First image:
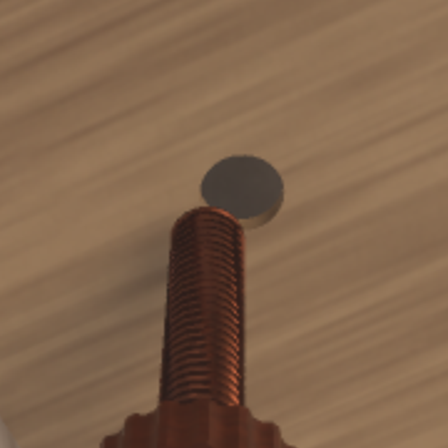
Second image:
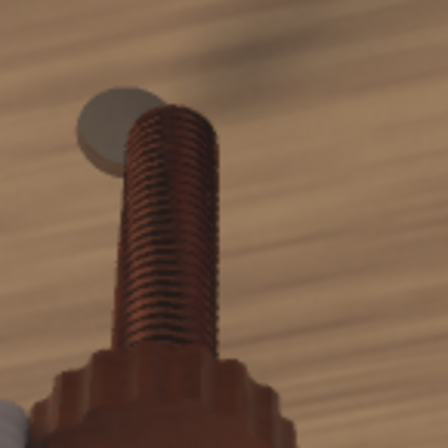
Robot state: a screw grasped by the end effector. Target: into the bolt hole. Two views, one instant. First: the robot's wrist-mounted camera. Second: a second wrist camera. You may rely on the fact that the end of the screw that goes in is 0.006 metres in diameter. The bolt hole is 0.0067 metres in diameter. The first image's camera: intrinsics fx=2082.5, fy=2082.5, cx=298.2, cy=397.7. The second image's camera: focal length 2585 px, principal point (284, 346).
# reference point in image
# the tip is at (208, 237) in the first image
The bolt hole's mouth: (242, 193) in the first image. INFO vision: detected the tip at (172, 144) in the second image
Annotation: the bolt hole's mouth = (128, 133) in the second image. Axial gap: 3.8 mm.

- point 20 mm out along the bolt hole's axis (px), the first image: (253, 321)
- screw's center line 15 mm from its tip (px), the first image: (204, 337)
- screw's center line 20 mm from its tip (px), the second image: (166, 311)
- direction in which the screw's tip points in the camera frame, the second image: [-0.02, -0.54, 0.84]
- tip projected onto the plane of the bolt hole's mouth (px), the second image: (176, 116)
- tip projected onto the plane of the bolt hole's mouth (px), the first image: (206, 215)
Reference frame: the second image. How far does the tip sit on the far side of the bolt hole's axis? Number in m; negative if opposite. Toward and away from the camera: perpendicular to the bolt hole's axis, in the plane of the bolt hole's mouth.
-0.0018
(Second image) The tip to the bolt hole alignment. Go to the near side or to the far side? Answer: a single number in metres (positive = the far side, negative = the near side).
0.0018
